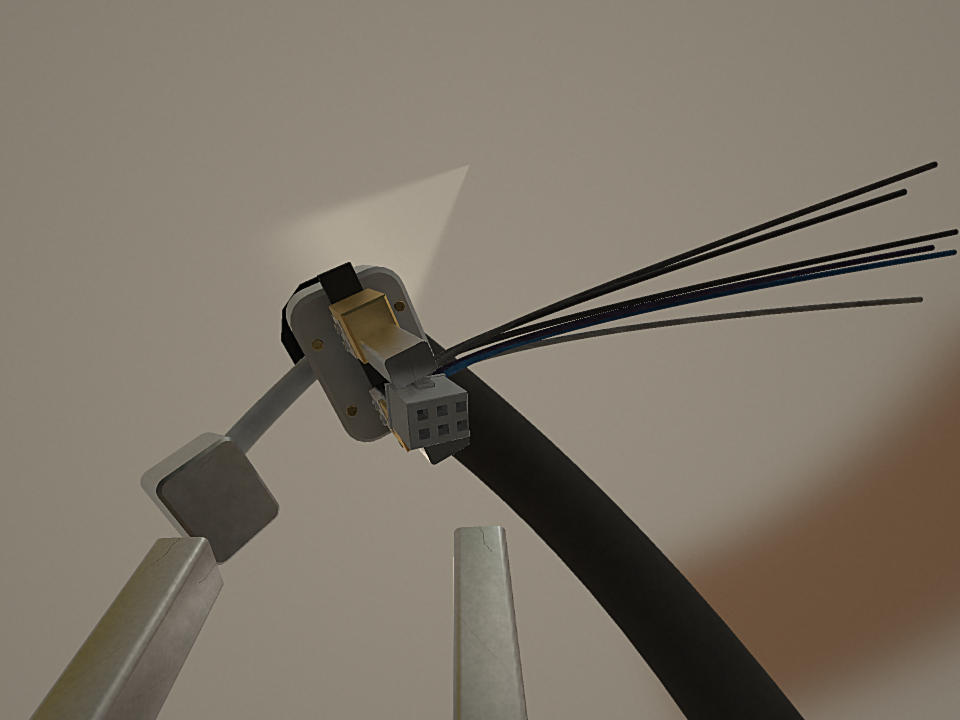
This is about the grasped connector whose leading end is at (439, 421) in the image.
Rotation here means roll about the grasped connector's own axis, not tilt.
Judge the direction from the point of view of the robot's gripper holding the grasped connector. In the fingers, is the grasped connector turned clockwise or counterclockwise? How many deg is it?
18.6 deg counterclockwise
